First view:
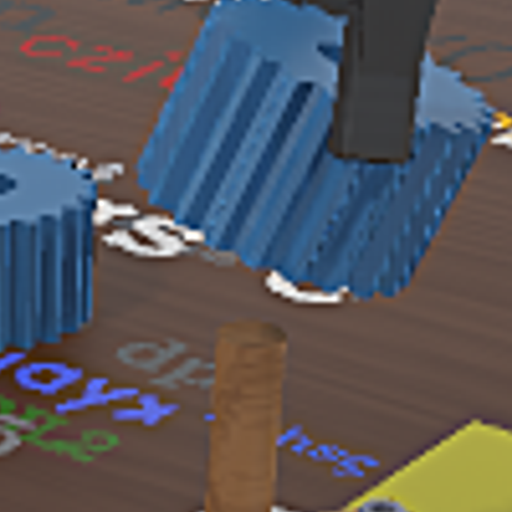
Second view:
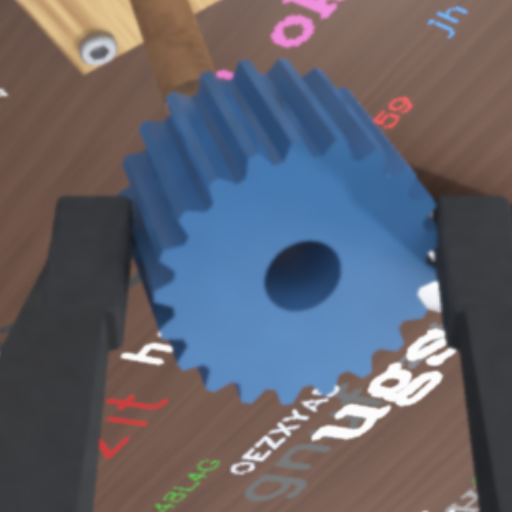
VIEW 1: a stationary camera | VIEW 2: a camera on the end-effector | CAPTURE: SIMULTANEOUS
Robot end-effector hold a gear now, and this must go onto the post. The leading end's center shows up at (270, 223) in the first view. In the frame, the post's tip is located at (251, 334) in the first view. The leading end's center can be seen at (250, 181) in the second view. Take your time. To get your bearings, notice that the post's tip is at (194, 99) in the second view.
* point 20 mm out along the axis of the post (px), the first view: (263, 176)
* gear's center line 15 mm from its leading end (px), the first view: (329, 108)
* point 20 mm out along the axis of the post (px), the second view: (237, 220)
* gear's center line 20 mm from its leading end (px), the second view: (300, 270)
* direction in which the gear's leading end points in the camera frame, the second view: [-0.28, -0.32, 0.91]
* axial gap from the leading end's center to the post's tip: 15.4 mm
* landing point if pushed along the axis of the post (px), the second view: (216, 91)
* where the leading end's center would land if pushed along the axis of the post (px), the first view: (261, 345)
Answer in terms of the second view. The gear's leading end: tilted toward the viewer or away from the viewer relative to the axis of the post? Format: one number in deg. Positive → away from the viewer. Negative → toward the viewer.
21
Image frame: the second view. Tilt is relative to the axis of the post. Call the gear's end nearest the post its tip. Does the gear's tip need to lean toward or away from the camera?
It needs to lean toward the camera.
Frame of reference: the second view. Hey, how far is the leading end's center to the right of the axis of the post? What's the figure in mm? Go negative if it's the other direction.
3.1
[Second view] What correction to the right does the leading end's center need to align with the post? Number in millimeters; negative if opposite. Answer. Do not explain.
-3.1
